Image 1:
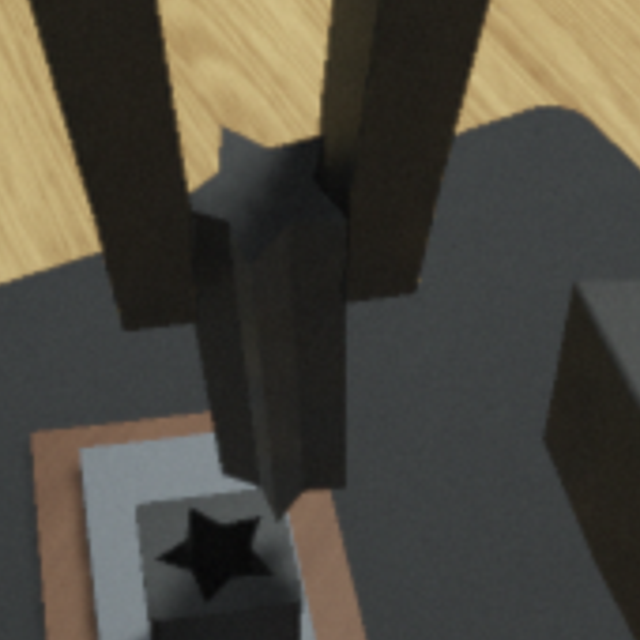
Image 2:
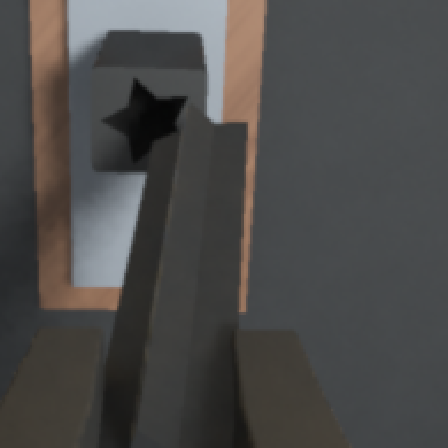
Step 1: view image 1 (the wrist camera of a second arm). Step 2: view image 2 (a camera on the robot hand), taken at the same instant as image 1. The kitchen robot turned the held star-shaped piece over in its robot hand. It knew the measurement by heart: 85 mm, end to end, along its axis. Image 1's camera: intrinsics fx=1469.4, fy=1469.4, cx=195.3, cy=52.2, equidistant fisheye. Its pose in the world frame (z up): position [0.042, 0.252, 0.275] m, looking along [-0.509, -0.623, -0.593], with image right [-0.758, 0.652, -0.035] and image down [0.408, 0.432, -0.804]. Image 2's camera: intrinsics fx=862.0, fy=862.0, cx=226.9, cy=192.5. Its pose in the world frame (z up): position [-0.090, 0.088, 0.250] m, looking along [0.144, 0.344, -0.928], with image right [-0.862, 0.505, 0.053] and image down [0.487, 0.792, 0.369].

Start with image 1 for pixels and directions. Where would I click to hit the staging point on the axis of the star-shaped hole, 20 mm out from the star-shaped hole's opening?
(214, 486)

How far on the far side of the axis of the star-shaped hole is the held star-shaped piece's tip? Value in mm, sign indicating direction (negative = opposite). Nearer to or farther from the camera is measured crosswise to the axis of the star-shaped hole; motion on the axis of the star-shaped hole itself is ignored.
3.5

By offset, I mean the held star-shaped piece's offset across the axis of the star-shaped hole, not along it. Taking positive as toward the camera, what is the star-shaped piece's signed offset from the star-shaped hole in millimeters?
-3.5 mm

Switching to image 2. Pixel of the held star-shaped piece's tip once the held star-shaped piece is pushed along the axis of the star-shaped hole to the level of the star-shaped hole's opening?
(202, 116)

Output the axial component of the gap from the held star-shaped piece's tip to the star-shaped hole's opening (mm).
21.3 mm

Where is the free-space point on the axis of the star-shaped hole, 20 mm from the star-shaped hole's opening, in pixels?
(145, 149)

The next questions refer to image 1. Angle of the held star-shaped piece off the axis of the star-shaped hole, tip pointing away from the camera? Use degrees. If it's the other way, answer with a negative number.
14

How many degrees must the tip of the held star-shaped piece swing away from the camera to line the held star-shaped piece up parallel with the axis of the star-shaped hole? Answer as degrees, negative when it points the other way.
-14

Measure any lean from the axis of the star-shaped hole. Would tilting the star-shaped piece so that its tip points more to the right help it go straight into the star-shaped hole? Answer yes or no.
no

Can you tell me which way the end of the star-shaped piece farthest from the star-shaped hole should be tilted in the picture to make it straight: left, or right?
Right

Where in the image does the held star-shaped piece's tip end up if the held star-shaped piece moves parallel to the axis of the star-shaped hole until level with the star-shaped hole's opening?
(284, 534)

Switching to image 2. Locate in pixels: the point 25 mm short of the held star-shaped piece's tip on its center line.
(196, 215)

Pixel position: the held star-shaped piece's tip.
(204, 145)

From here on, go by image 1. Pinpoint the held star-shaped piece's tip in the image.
(286, 463)

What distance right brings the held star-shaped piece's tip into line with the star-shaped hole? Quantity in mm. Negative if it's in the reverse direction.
-12.2

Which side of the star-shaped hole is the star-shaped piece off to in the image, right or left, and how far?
Right, 12.2 mm

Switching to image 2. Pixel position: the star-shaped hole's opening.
(148, 122)

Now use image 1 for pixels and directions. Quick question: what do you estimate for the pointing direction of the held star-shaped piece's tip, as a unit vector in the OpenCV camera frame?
[0.09, 0.63, 0.77]

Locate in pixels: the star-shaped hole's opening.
(217, 551)
